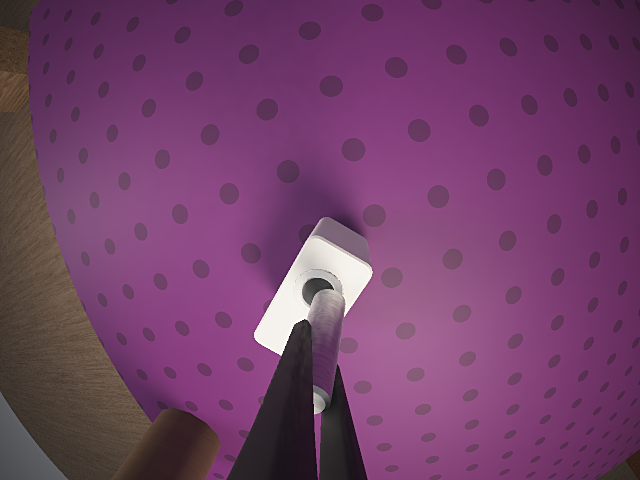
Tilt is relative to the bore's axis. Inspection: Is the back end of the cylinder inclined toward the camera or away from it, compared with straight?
The back end is inclined 6.8° away from the camera.
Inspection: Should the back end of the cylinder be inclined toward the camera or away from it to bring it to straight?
The back end should be inclined 6.8° toward the camera.
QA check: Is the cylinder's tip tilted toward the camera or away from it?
The tip is tilted 6.8° toward the camera.
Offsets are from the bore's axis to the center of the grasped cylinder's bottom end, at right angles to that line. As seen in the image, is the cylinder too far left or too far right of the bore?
Too far right
